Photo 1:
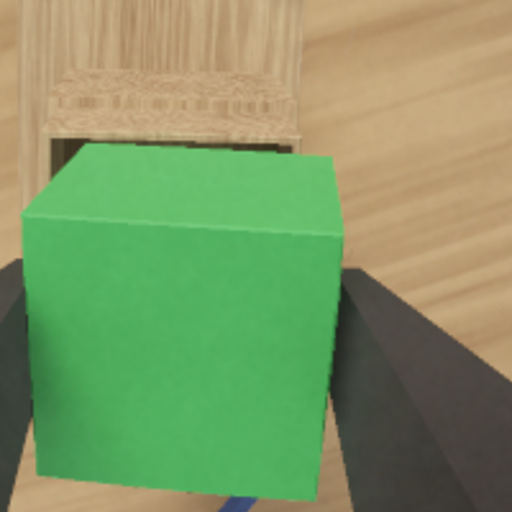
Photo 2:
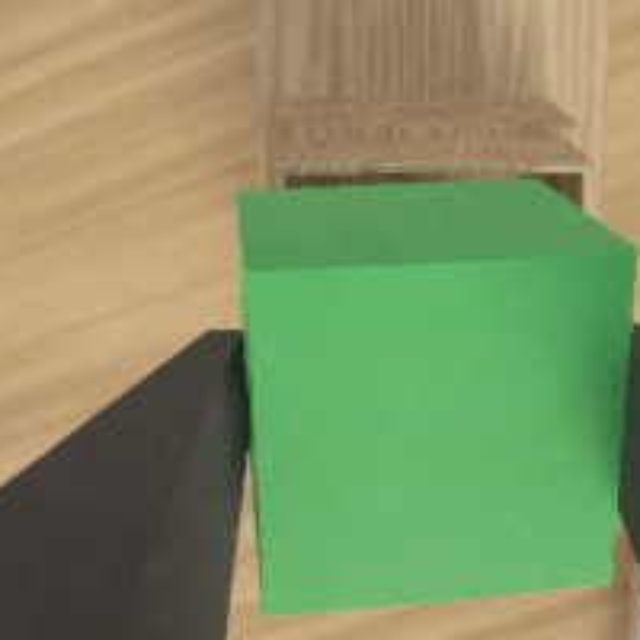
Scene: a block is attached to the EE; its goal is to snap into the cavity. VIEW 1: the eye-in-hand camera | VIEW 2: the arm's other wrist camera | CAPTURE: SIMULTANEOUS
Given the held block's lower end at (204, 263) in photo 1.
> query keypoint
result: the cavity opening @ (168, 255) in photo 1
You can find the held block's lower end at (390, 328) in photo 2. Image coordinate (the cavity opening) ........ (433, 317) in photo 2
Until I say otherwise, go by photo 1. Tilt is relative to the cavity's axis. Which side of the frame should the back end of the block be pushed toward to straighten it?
Right
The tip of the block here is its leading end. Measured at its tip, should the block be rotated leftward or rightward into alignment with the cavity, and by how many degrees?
Leftward, 8°
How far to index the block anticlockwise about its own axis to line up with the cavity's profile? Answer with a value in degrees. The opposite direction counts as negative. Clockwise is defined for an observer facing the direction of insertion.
0
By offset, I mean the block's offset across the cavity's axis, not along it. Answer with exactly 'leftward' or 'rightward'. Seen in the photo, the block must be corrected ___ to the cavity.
leftward
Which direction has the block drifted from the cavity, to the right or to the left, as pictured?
It has drifted to the right.
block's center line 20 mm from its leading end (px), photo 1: (191, 310)
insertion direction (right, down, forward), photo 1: [-0.03, -0.32, 0.95]
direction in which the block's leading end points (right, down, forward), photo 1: [0.11, -0.32, 0.94]
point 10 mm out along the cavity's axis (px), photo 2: (438, 340)
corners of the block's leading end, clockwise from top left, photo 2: (236, 190), (536, 178), (527, 450), (250, 470)
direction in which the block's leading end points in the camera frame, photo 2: [-0.11, -0.25, 0.96]
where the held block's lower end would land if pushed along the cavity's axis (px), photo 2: (390, 318)
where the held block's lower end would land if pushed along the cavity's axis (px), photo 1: (203, 255)
